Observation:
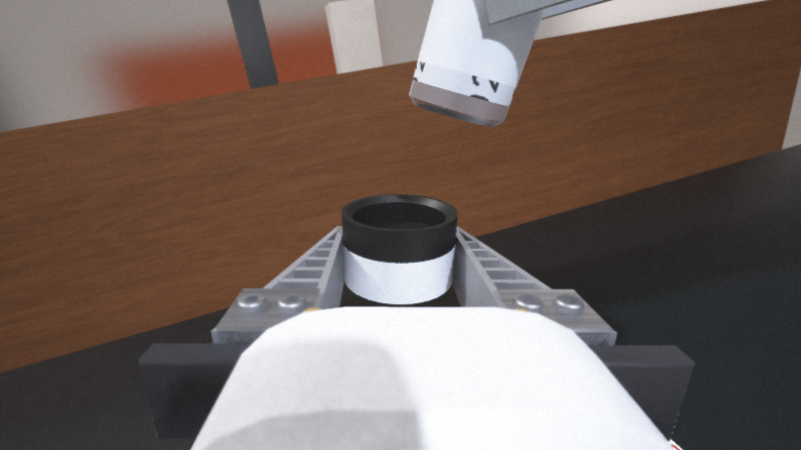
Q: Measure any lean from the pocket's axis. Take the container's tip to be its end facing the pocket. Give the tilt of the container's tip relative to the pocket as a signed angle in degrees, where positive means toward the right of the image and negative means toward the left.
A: -14°

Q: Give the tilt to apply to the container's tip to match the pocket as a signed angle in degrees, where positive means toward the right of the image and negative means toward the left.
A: +14°

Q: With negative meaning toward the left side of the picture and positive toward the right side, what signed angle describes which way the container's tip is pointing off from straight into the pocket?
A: -14°

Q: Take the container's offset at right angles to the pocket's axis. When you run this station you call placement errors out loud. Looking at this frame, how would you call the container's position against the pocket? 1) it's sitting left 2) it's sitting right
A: 2
